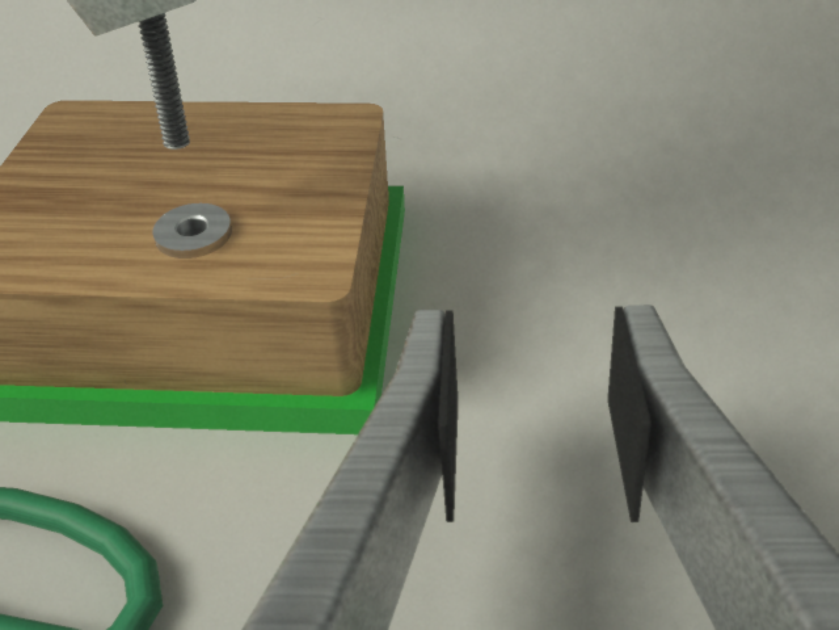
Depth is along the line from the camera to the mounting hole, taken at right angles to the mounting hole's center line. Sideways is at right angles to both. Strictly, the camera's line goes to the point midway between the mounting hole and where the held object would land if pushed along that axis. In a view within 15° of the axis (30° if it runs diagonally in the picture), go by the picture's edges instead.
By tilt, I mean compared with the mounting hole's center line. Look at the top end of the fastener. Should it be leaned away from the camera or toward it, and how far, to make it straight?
Toward the camera, 7 degrees
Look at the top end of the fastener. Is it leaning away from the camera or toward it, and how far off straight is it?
Away from the camera, 7 degrees
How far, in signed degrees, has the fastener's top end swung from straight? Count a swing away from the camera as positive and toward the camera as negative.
+7°
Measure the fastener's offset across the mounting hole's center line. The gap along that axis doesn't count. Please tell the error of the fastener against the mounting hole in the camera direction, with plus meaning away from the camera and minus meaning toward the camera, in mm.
+3 mm
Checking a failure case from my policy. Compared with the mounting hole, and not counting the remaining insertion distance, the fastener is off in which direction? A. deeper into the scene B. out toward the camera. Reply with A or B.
A
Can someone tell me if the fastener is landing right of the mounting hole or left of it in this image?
It's landing right of it.
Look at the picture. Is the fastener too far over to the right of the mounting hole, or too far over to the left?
right
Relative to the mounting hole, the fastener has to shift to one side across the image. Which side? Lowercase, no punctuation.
left
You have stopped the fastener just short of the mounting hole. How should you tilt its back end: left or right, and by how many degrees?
Left, 4°
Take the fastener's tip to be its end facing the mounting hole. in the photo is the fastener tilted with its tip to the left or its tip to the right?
left
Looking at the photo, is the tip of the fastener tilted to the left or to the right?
To the left.
